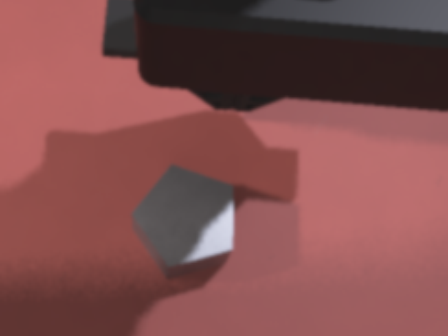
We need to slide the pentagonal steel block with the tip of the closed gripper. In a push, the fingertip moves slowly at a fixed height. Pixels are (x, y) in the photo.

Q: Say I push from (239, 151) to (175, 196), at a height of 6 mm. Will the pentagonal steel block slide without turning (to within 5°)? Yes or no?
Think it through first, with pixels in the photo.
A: In the photo, it goes mostly left.
The center of mass is at (186, 223). Projected to the push's height, it's at (185, 227).
The push's line passes above the center of mass.
Pushing left, above the center of mass, turns it counterclockwise.
Answer: No
